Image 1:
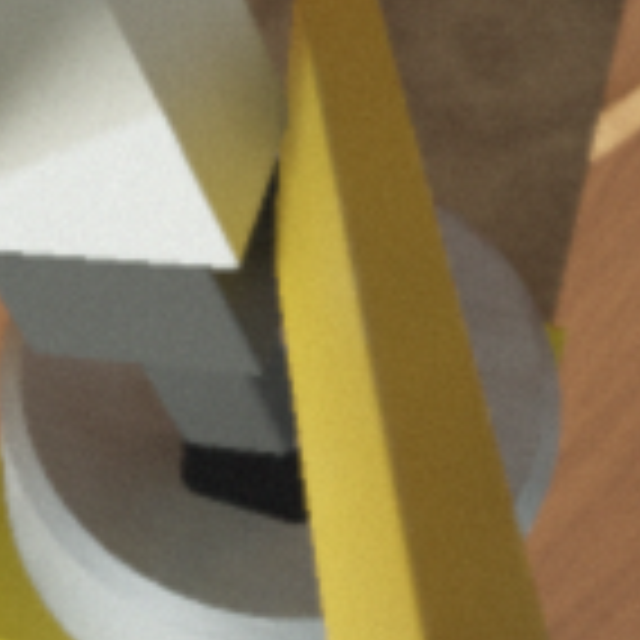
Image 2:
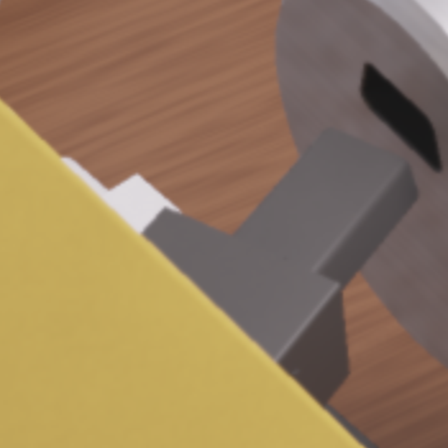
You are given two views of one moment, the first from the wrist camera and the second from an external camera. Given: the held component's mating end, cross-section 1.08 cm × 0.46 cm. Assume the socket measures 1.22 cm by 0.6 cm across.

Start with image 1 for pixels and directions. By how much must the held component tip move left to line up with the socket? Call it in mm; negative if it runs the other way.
-1.4
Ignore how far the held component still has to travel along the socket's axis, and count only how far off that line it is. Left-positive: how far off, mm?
1.4 mm
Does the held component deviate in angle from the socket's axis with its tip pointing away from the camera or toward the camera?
toward
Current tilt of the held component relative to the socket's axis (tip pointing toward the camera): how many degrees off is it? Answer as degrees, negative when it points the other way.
4
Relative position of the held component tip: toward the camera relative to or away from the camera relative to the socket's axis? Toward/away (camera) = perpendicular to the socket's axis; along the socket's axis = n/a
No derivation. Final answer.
away
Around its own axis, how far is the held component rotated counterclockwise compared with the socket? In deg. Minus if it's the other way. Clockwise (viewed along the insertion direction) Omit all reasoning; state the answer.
0
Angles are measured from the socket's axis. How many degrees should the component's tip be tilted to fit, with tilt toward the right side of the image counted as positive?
-22°
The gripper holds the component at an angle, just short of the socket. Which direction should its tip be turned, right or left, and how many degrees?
Left, 22 degrees
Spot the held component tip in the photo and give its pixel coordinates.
(244,424)
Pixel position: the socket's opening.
(253,473)
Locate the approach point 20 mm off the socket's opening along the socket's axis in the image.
(274,355)
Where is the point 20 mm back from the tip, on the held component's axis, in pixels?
(162,274)
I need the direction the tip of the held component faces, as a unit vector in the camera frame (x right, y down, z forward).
[0.34, 0.65, 0.68]
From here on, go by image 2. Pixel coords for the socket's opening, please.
(399,114)
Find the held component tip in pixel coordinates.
(369,159)
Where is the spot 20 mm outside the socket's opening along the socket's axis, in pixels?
(214,213)
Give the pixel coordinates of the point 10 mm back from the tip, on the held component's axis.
(308,231)
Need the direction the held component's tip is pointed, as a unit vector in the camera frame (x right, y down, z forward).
[0.49, -0.65, 0.58]
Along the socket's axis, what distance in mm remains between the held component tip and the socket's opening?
4.6 mm
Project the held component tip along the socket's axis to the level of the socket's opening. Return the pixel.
(410,136)
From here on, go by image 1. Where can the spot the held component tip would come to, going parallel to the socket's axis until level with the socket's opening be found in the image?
(240,449)
